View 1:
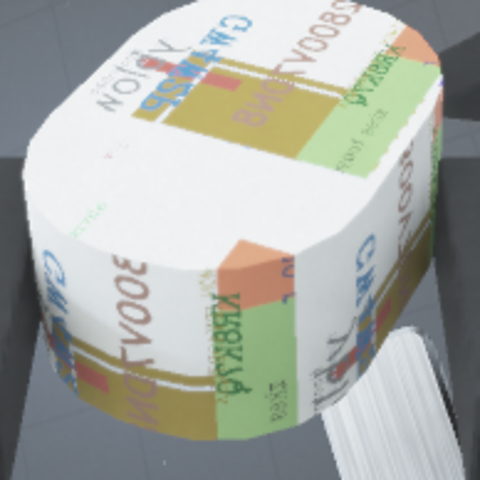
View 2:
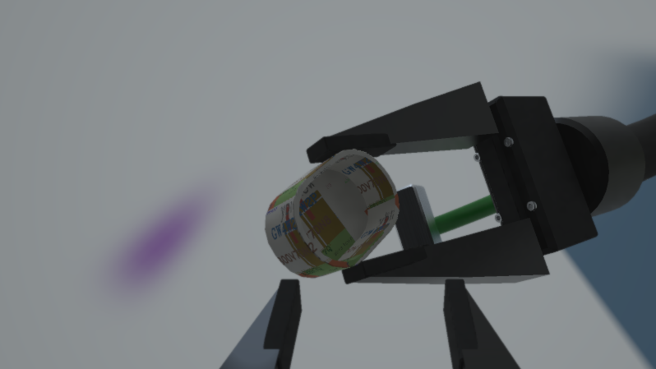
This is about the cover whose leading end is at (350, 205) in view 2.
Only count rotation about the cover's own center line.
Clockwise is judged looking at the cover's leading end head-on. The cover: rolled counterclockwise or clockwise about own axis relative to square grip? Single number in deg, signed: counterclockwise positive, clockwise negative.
26

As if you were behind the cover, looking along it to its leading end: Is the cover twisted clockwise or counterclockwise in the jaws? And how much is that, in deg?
Clockwise, 26°

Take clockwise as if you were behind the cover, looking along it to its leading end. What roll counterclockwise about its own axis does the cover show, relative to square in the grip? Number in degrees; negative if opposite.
-26

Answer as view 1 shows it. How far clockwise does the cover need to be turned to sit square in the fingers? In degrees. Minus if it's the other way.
-26
